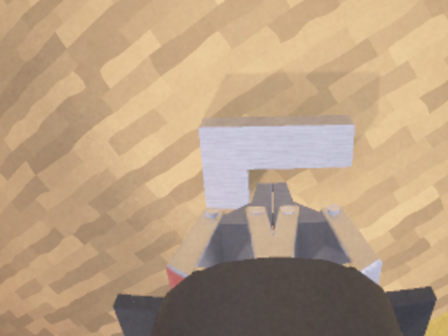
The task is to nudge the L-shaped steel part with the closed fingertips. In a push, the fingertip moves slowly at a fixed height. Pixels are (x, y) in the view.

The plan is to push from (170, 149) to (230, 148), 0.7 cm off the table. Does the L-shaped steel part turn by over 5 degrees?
No

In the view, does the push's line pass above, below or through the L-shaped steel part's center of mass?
Through it

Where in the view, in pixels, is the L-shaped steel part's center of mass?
(264, 152)

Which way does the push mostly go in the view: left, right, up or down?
right
